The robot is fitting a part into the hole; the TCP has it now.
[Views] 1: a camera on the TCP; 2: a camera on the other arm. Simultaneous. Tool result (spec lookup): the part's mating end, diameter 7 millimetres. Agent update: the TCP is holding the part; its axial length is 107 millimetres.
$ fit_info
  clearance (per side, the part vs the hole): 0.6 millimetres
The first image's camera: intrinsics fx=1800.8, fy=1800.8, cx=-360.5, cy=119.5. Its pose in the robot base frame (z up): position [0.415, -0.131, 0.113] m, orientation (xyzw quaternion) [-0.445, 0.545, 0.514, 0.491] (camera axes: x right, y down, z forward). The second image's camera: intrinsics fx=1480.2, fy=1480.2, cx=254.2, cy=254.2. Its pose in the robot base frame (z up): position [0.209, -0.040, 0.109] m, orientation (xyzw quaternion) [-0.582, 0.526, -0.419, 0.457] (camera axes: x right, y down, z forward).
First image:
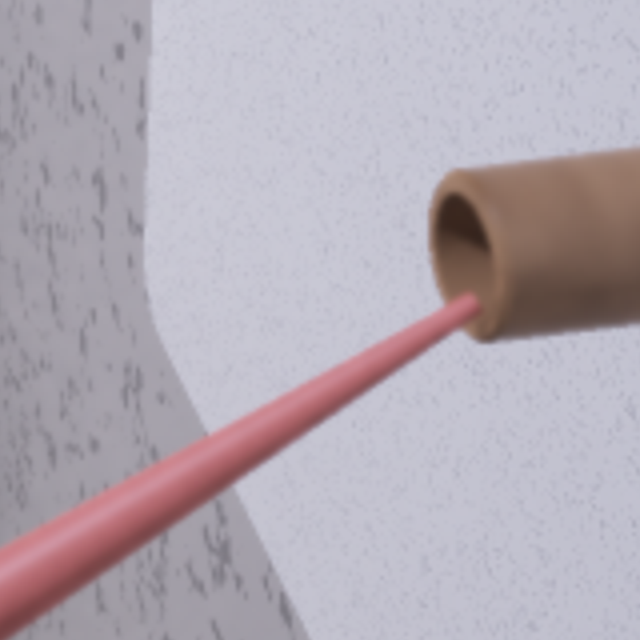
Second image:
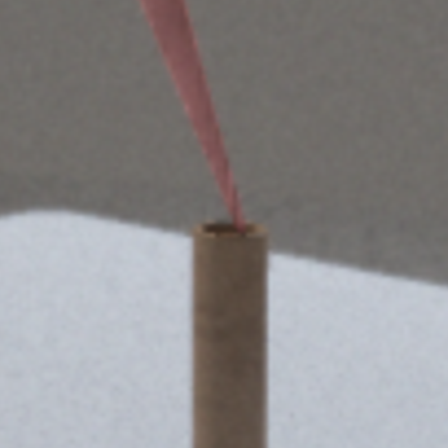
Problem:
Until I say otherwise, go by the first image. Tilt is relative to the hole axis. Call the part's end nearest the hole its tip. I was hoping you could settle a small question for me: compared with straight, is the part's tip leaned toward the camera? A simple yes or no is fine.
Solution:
Yes
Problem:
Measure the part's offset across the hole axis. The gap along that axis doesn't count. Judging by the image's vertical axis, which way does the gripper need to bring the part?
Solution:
Up
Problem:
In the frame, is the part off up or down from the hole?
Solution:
down
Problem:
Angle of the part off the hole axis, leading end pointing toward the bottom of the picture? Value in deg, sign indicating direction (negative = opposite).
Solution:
-26
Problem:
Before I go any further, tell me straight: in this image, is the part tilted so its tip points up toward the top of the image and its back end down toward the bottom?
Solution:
Yes
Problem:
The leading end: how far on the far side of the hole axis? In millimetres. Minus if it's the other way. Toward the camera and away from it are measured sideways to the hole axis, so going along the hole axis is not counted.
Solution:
-2
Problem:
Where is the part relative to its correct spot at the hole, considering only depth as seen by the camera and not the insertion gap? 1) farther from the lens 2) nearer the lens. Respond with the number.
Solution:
2
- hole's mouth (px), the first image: x=463, y=257
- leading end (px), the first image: x=476, y=302
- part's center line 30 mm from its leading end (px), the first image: x=58, y=559
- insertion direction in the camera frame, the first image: [0.99, -0.12, -0.01]
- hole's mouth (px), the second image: x=230, y=228
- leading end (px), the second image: x=241, y=229
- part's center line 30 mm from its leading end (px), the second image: x=178, y=46
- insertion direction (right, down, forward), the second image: [-0.01, 0.97, 0.23]
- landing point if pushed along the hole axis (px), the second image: x=241, y=232
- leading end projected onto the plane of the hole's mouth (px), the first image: x=484, y=301
